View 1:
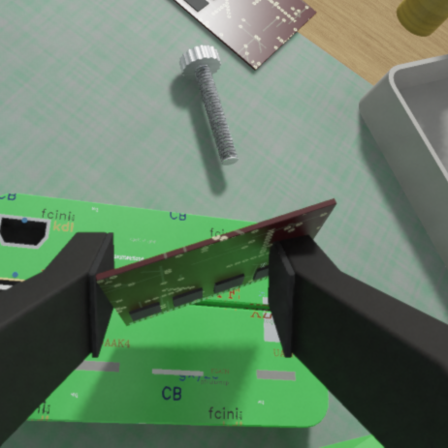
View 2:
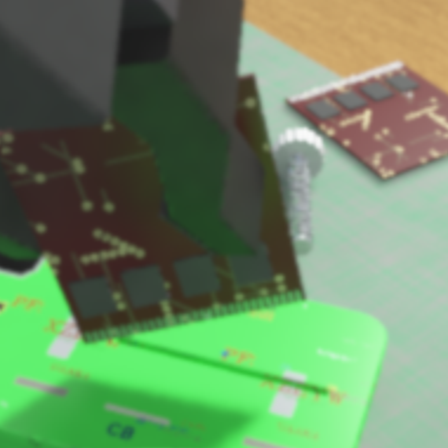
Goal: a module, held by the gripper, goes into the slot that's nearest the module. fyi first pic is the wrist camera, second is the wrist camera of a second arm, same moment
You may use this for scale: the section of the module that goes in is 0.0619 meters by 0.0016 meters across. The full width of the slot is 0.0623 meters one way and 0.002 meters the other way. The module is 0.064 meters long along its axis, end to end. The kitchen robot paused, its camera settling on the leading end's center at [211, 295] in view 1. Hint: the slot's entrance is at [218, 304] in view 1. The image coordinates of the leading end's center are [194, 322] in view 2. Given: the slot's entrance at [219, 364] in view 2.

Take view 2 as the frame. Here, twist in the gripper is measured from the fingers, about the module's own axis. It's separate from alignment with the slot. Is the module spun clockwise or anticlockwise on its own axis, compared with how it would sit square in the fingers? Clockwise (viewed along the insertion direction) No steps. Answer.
Anticlockwise
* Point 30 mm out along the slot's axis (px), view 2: [222, 283]
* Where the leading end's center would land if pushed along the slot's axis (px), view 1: [199, 303]
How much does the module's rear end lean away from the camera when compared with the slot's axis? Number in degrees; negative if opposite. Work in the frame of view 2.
4.4
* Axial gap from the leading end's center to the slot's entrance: 14.5 mm
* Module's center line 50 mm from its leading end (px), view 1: [217, 254]
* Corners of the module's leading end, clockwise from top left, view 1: [128, 321], [289, 266], [290, 270], [129, 325]
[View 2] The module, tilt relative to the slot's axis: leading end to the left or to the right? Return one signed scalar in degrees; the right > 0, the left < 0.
15.0
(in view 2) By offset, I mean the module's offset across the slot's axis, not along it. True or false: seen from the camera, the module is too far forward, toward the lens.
False
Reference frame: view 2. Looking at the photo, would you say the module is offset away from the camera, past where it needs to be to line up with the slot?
Yes
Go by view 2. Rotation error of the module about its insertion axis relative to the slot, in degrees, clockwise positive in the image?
-19.8
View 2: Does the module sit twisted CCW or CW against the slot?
It sits twisted 19.8° CCW.
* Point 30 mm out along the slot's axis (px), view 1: [247, 286]
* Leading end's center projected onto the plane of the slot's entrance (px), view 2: [194, 359]
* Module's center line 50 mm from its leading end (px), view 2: [139, 160]
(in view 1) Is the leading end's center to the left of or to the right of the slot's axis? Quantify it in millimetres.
Left, 7.5 mm
